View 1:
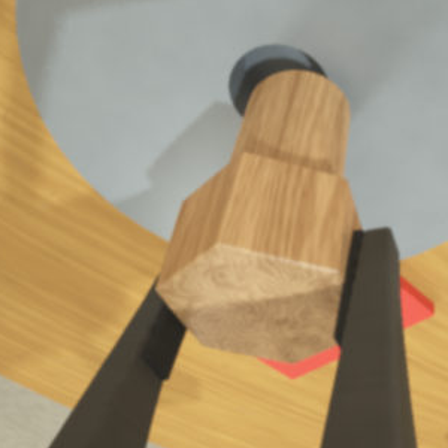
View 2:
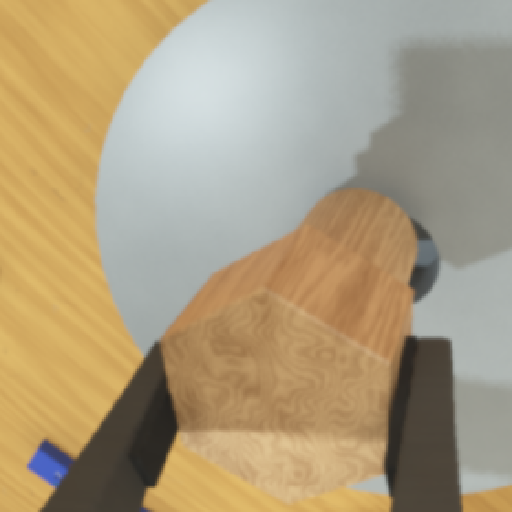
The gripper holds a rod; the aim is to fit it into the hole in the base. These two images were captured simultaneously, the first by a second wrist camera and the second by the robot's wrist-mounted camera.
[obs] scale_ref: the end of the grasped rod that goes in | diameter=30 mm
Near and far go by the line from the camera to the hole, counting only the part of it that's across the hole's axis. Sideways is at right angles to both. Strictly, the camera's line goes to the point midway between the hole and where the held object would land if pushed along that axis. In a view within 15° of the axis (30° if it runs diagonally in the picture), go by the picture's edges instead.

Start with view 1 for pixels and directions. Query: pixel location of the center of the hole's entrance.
(278, 91)

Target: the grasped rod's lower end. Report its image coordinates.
(299, 113)

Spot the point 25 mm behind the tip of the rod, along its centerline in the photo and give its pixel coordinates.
(286, 172)

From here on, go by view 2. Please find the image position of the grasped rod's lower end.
(358, 244)

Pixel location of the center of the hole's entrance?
(381, 261)

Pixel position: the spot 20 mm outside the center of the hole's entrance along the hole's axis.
(367, 304)

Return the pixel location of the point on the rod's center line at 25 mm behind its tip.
(334, 290)

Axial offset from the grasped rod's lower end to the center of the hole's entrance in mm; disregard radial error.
3.4 mm

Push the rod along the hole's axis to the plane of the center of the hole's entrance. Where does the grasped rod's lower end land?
(361, 238)

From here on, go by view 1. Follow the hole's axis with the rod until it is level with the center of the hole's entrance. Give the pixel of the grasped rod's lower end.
(301, 107)

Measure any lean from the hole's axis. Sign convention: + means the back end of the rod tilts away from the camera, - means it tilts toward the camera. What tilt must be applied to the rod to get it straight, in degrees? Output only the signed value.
-4

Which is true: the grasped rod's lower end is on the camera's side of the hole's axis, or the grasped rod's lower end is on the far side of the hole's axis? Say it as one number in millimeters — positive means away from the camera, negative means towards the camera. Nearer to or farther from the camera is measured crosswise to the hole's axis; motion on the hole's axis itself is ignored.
2.6

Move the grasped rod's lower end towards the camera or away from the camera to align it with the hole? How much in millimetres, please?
2.6 mm towards

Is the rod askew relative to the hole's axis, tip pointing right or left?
left

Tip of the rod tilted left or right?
Left

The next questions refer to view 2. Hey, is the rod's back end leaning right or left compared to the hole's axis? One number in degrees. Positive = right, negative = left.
-3

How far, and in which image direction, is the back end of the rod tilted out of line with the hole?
3° to the left
